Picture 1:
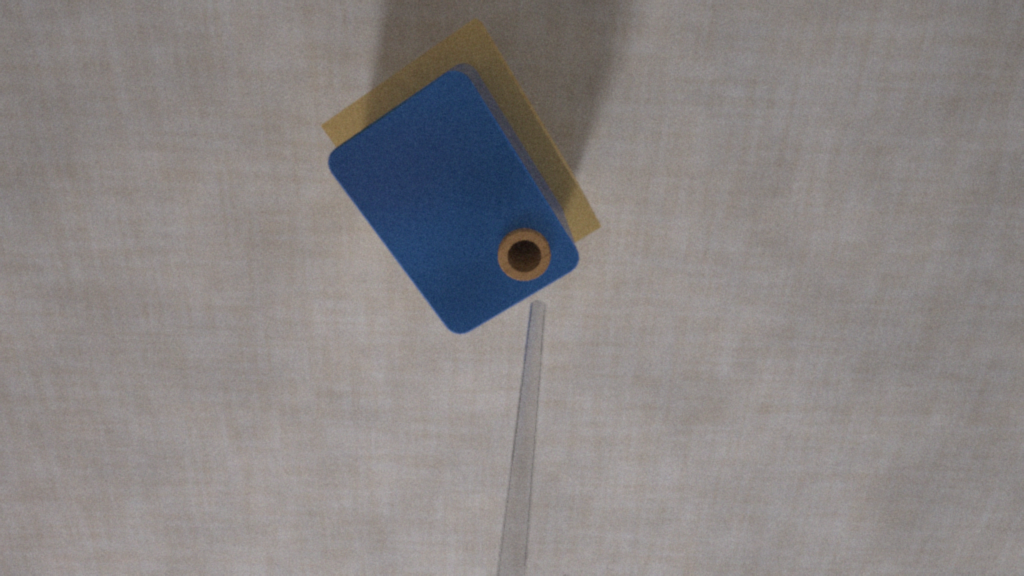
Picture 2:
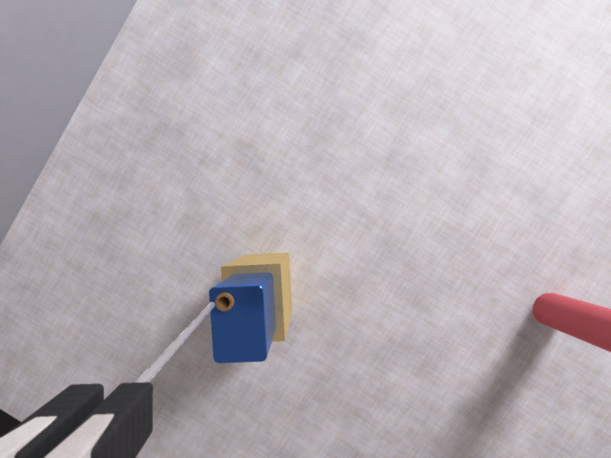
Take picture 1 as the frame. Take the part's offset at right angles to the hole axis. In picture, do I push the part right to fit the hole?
No

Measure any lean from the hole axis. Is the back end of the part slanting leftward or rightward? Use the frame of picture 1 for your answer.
It slants leftward.

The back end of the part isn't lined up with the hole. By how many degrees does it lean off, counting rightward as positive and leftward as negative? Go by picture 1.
-6°

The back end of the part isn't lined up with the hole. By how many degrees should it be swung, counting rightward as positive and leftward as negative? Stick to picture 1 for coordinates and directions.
+6°

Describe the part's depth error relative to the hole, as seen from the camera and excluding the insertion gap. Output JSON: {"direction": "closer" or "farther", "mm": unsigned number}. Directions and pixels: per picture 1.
{"direction": "farther", "mm": 6.8}

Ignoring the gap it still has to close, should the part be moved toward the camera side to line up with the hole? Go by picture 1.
Yes

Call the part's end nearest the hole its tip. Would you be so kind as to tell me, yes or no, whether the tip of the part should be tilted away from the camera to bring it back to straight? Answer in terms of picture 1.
Yes

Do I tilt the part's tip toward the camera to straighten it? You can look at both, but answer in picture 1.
No.

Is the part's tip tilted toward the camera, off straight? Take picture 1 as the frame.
Yes.
